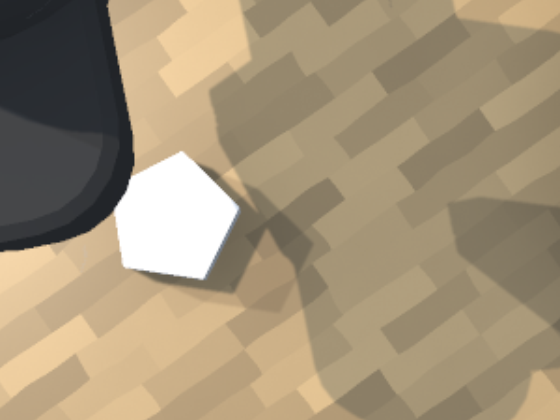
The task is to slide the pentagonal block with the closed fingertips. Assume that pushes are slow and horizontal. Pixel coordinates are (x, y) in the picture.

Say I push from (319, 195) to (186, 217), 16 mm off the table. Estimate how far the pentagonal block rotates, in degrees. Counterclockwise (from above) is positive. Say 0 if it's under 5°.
0
